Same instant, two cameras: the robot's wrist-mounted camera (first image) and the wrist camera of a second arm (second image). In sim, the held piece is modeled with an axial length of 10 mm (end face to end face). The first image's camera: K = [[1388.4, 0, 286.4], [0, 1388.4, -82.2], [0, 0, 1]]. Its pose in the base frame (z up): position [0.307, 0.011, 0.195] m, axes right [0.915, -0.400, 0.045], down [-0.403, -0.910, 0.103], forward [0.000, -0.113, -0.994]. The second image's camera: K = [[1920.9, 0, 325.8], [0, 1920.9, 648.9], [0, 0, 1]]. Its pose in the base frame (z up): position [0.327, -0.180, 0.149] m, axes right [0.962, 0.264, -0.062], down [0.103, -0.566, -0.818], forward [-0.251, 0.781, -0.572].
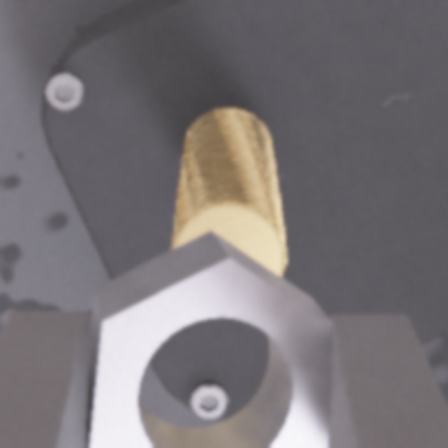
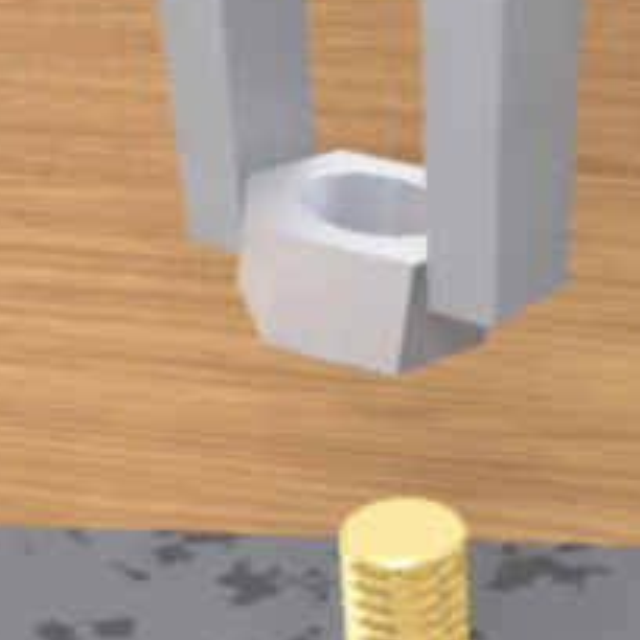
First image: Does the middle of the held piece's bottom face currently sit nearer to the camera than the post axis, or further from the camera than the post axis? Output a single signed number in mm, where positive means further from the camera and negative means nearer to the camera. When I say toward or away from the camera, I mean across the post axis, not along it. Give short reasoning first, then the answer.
The first image: leading end at x=198, y=355, post at x=228, y=259
The second image: leading end at x=359, y=315, post at x=402, y=529
Let g be the gap along the axis, d the offset away from the first image's camera, and s the offset to the right in the first image
s ≈ -2.7 mm
In the first image it looks 8.1 mm out along the axis: 0.34 g + 0.94 d + 0.03 s = 8.1
In the second image it looks 18.5 mm out along the axis: 0.85 g - 0.4 d - 0.33 s = 18.5
Solving: g = 21.2 mm, d = 1.0 mm
=> 1.0

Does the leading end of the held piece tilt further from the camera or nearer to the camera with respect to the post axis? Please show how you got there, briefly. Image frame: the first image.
Leading end at x=198, y=355
10 mm back along its center line: x=215, y=395
If it were straight, that would be at x=196, y=407
The difference has a component of 11.5 px nearer to the camera
At about 11.94 px/mm, that's 11.5 / 11.94 = 1.0 mm
Its tail end leans asin(1.0 / 10) = 6° that way, so its leading end points further from the camera
=> Further

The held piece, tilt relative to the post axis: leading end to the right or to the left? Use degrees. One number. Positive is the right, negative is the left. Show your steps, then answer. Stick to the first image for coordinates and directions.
Leading end at x=198, y=355
10 mm back along its center line: x=215, y=395
If it were straight, that would be at x=196, y=407
The difference has a component of 19.3 px to the right
At about 12.47 px/mm, that's 19.3 / 12.47 = 1.5 mm
Its tail end leans asin(1.5 / 10) = 9° that way, so its leading end points to the left
=> -9
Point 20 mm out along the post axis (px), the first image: x=229, y=338
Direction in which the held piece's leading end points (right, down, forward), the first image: [-0.20, -0.01, 0.98]
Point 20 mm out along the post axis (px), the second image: x=392, y=329
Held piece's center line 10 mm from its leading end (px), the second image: x=375, y=206
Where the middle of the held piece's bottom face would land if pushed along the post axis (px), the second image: x=371, y=525
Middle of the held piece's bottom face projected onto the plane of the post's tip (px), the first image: x=202, y=270

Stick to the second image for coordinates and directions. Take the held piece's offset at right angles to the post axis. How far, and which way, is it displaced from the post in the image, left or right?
2.8 mm left

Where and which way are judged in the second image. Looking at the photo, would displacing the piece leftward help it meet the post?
No
